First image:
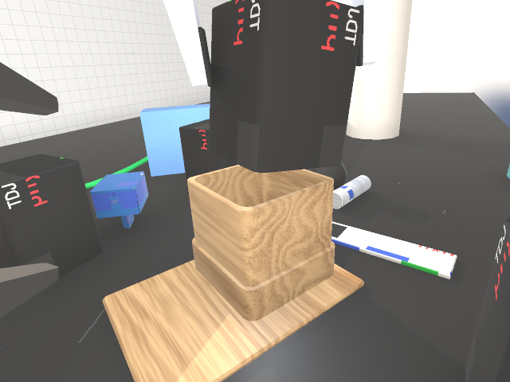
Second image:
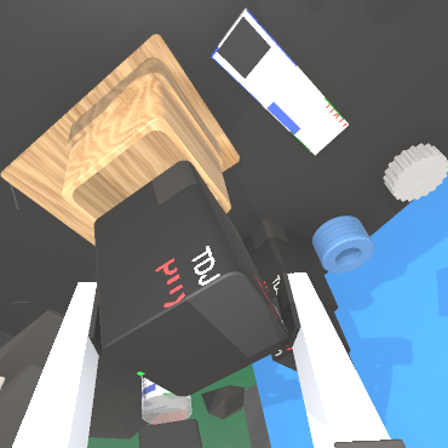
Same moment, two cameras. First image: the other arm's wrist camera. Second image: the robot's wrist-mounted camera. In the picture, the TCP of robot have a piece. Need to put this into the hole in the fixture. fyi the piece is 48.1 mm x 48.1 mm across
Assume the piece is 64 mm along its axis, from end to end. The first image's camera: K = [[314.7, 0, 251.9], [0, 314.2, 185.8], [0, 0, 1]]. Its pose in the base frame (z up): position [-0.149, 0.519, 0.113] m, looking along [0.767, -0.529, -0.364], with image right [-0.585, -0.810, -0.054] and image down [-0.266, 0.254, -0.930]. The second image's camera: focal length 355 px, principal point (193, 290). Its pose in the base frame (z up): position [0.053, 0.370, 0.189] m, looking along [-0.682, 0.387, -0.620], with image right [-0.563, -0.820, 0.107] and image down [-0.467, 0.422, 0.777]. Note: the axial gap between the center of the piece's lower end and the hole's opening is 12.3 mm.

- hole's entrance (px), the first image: (257, 178)
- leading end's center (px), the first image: (272, 157)
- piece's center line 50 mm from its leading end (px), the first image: (281, 45)
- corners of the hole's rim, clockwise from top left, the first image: (190, 178), (266, 158), (329, 179), (245, 209)
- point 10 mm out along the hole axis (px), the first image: (256, 160)
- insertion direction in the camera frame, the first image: [0.05, 0.93, 0.36]
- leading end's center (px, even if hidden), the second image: (169, 228)
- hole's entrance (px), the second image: (150, 202)
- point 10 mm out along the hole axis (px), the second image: (151, 217)
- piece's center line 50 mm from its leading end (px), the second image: (195, 314)
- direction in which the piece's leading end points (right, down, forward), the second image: [-0.22, -0.71, 0.67]
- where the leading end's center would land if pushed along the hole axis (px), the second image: (167, 211)
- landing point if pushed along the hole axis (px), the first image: (273, 181)
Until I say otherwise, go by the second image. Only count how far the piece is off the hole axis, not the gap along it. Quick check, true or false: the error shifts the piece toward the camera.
False
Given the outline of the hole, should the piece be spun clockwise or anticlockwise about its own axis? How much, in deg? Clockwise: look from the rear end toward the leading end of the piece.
anticlockwise, 4°
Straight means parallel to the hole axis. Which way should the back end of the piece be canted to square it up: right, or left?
It should be canted left.
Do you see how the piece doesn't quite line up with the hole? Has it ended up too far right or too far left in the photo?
It's ended up too far right.
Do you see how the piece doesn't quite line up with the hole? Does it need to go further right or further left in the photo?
It needs to go further left.
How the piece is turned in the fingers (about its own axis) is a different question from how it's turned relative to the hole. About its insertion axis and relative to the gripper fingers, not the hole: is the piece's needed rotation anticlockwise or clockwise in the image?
clockwise
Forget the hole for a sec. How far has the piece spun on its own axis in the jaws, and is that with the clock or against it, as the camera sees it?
29 degrees against the clock
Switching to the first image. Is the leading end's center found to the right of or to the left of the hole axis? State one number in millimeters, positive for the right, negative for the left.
8
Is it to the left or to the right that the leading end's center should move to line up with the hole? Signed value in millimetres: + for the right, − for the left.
-8
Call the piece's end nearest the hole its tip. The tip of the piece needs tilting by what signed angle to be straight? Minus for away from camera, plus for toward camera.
-5°
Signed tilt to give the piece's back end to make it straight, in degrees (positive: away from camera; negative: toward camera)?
-5°
